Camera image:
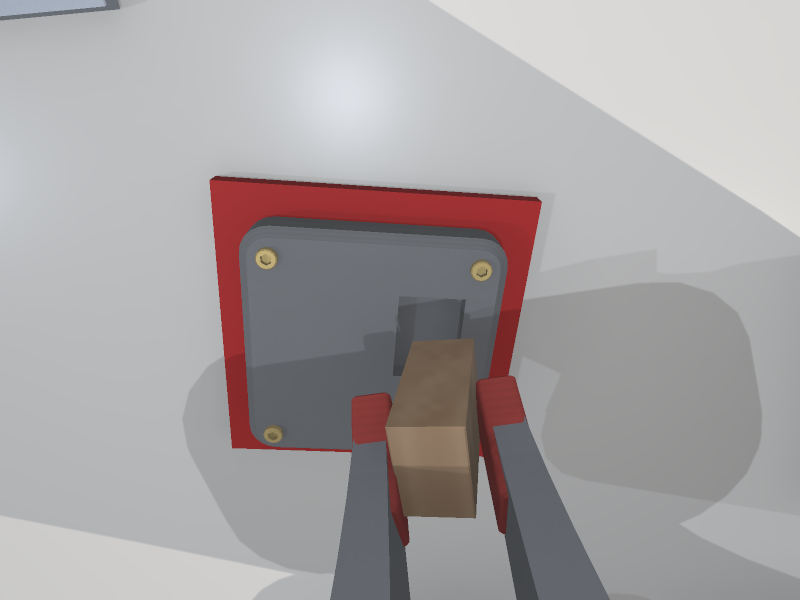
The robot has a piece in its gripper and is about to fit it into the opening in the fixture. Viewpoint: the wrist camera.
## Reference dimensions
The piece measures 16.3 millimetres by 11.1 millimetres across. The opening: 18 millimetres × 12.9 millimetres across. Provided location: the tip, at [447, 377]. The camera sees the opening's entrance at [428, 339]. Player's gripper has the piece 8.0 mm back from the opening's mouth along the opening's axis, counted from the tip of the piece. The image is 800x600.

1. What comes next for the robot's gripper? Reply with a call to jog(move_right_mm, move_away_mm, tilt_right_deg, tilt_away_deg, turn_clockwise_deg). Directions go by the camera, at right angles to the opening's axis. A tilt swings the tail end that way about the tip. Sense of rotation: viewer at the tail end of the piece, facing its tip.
jog(-2.3, -4.4, 11, 4, 13)
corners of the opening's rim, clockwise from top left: [399, 296], [466, 299], [454, 378], [392, 375]
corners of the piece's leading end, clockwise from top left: [412, 340], [473, 337], [481, 413], [423, 414]
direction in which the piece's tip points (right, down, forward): [0.17, -0.40, 0.90]
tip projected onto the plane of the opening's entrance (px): [442, 355]
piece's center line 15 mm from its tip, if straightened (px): [458, 430]
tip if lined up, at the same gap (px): [431, 360]
